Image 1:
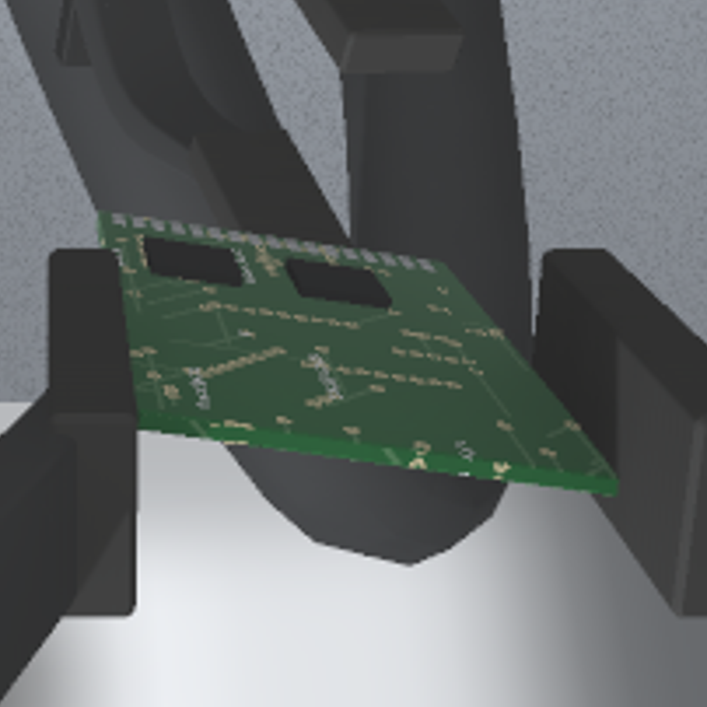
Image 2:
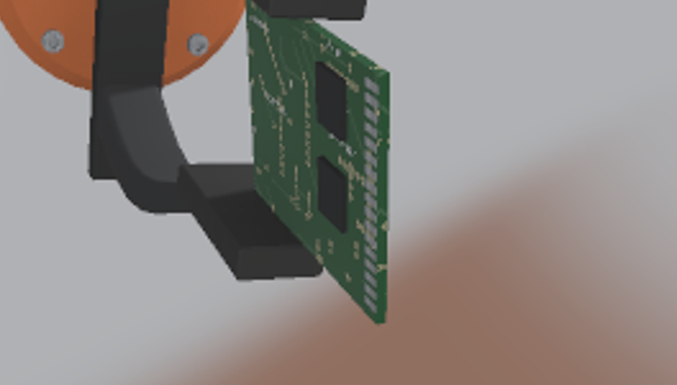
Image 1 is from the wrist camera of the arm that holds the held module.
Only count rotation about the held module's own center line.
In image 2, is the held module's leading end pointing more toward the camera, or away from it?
Toward
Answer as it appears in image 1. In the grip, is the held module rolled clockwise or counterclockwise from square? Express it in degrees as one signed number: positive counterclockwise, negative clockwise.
-9.4
